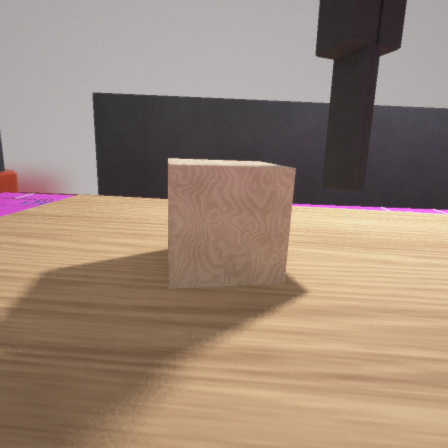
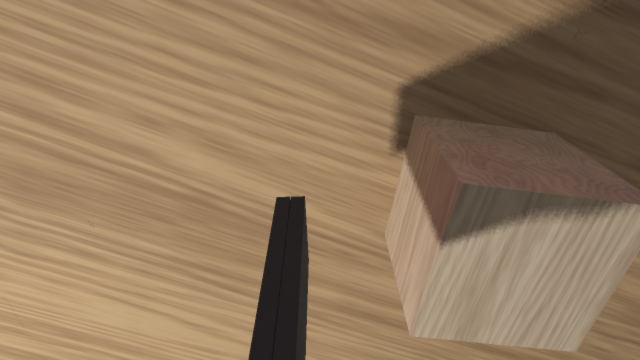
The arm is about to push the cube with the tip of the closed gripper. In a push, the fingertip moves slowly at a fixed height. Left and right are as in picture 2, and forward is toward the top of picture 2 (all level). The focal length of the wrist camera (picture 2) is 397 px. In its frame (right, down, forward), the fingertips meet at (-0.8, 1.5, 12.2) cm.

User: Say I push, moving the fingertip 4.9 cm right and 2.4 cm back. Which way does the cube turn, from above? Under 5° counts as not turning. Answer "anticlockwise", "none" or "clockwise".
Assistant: anticlockwise
